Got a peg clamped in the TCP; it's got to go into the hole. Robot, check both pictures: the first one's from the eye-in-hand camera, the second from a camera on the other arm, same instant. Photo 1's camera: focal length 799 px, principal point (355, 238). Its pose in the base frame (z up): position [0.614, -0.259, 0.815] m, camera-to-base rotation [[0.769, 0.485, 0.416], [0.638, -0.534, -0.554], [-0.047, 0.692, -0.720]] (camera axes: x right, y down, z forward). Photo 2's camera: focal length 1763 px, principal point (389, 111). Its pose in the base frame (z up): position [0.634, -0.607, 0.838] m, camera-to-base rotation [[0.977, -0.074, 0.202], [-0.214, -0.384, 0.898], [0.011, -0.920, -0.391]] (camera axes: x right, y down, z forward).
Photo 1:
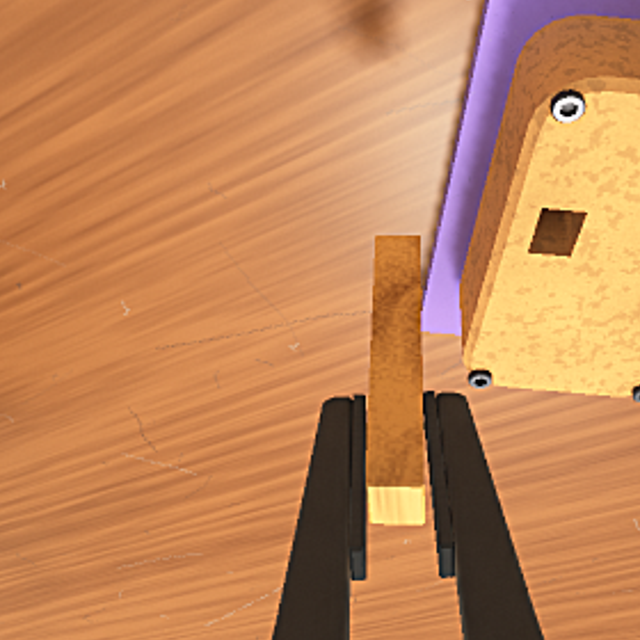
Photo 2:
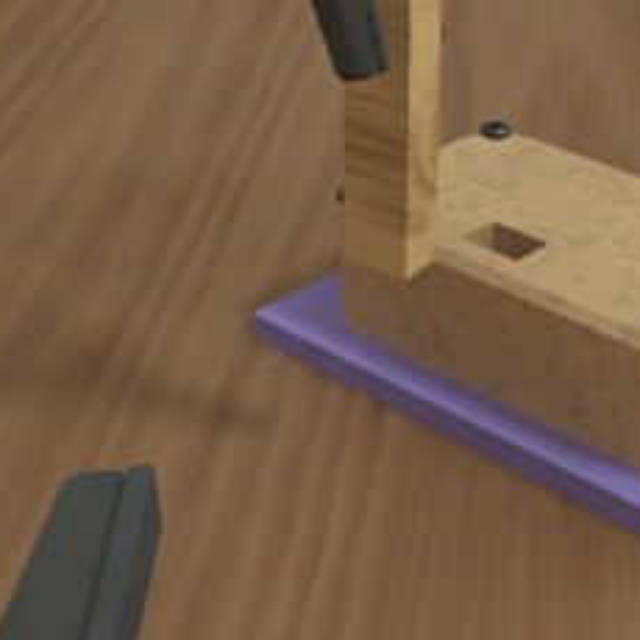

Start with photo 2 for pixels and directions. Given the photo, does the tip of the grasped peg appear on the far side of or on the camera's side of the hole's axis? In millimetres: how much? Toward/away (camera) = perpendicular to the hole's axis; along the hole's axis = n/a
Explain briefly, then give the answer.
Photo 2: tip at (389, 261), hole at (504, 240)
Photo 1: tip at (398, 256), hole at (556, 233)
Let g be the gap along the axis, d the offset away from photo 2's camera, and s the offset to the right in photo 2
s ≈ -20.4 mm
In photo 2 it looks -4.4 mm out along the axis: 0.89 g + 0.46 d + 0.02 s = -4.4
In photo 1 it looks -32.2 mm across the axis (right is positive): 0.95 d + 0.31 s = -32.2
Solving: g = 9.6 mm, d = -27.2 mm
Final answer: 27.2 mm to the camera's side
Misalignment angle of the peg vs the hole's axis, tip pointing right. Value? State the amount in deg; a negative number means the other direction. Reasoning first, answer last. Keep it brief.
Tip at (389, 261)
30 mm back along its center line: (391, 98)
If it were straight, that would be at (391, 98)
The difference has a component of 0.0 px left
At about 6.12 px/mm, that's 0.0 / 6.12 = 0.0 mm
Its tail end leans asin(0.0 / 30) = 0° that way
Final answer: 0
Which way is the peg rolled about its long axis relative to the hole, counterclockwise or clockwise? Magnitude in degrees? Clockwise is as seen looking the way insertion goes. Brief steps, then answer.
Across its tip, its midline runs from (360, 252) to (418, 270)
Matched to the hole, that would run from (364, 250) to (415, 272)
So it's rolled about 9° counterclockwise
Final answer: 9° counterclockwise
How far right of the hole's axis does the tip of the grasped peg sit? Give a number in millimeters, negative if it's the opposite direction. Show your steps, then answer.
Tip at (389, 261), hole at (504, 240)
Gap along the axis ≈ 9.4 mm
Pushed straight in, it lands at (388, 309)
Its miss has a component of 113.9 px left
Scale that way ≈ 5.59 px/mm
Offset = 113.9 / 5.59 = 20.4 mm
Final answer: -20.4
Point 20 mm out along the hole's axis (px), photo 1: (570, 302)
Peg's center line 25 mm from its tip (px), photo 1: (397, 351)
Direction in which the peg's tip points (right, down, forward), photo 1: [0.05, -0.69, 0.72]
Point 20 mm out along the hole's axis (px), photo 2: (508, 142)
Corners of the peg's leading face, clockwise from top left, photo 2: (347, 261), (374, 243), (431, 261), (405, 280)
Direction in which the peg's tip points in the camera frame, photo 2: [-0.01, 0.92, 0.39]
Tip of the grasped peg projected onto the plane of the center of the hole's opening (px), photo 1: (398, 225)
